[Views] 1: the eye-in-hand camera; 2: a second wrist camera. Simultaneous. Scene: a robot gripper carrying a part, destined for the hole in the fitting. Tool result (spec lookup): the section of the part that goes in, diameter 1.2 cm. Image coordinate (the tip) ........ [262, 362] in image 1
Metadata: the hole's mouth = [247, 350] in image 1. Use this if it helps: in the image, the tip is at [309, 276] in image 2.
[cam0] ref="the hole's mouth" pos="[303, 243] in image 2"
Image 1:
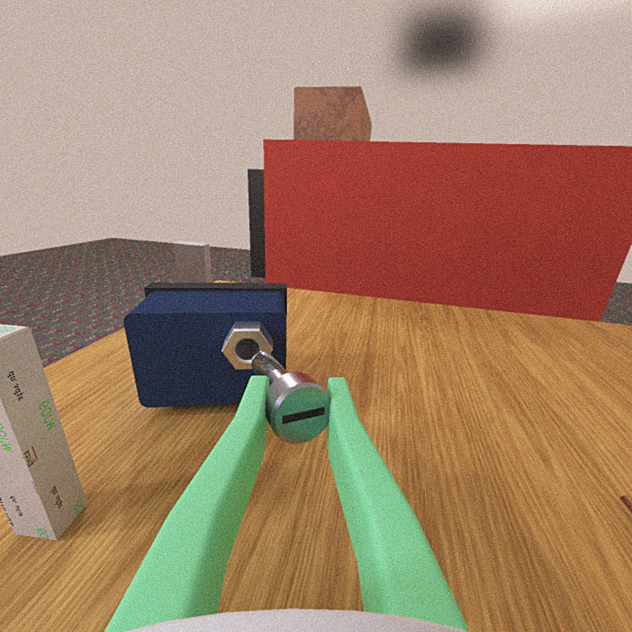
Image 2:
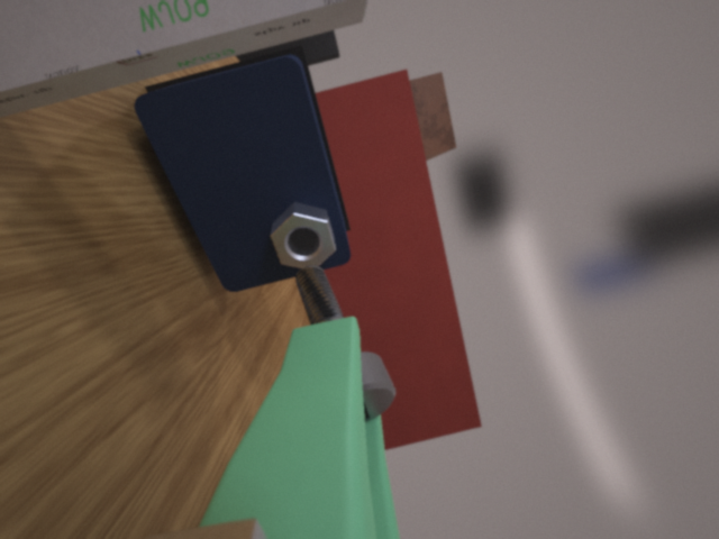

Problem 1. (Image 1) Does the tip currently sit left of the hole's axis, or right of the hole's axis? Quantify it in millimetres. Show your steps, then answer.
Tip at [262, 362], hole at [247, 350]
Gap along the axis ≈ 12.6 mm
Pushed straight in, it lands at [262, 350]
Its miss has a component of 15.3 px right
Scale that way ≈ 1.87 px/mm
Offset = 15.3 / 1.87 = 8.2 mm
Answer: Right, 8.2 mm
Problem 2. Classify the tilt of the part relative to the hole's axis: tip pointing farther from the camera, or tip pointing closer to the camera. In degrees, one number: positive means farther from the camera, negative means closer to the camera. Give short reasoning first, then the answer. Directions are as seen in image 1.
Tip at [262, 362]
50 mm back along its center line: [295, 404]
If it were straight, that would be at [259, 432]
The difference has a component of 23.9 px closer to the camera
At about 2.24 px/mm, that's 23.9 / 2.24 = 10.7 mm
Its back end leans asin(10.7 / 50) = 12° that way, so its tip points farther from the camera
Answer: 12
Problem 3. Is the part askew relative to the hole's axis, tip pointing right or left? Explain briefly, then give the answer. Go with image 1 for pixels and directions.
Tip at [262, 362]
50 mm back along its center line: [295, 404]
If it were straight, that would be at [259, 432]
The difference has a component of 33.7 px right
At about 2.76 px/mm, that's 33.7 / 2.76 = 12.2 mm
Its back end leans asin(12.2 / 50) = 14° that way, so its tip points left
Answer: Left
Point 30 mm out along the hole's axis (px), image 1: [243, 382]
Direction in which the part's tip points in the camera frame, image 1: [-0.40, -0.18, 0.90]
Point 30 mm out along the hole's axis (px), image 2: [302, 282]
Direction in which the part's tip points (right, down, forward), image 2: [-0.35, -0.65, 0.67]
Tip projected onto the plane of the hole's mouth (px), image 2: [309, 260]
